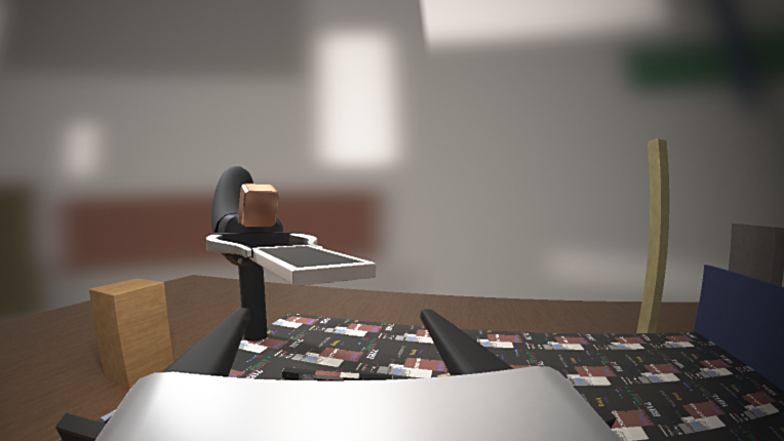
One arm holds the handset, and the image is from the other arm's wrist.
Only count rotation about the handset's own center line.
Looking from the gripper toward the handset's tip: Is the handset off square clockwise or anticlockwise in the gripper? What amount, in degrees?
2° clockwise
